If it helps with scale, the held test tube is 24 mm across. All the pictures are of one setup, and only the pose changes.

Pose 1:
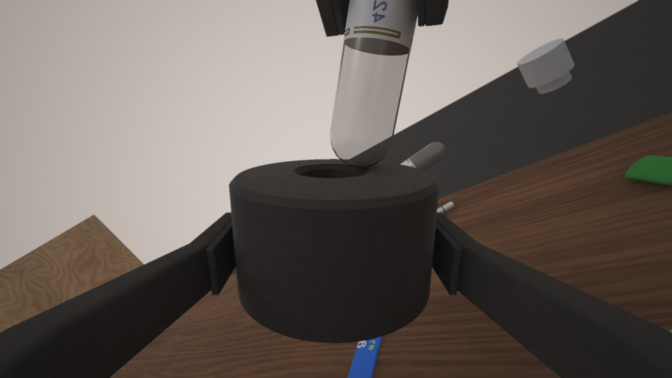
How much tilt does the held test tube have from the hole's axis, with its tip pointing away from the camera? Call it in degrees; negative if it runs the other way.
-1

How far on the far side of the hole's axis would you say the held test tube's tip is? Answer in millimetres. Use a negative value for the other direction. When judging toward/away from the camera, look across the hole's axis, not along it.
4.9
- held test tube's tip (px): [355, 166]
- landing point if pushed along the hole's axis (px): [355, 167]

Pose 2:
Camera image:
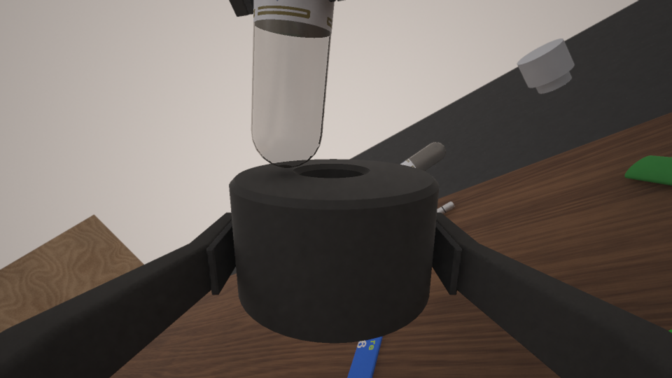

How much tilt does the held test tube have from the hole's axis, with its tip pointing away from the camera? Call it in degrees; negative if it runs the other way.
3

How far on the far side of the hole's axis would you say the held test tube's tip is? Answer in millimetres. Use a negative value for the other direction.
-6.1
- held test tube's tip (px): [285, 166]
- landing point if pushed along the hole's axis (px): [285, 173]

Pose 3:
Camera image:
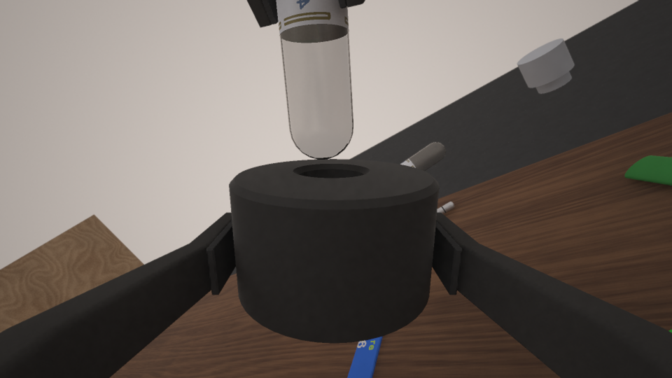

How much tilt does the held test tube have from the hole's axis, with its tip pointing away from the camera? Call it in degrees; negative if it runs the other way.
-1

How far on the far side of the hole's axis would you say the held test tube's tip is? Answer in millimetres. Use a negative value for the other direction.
2.4
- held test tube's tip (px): [323, 158]
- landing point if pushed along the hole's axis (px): [324, 168]
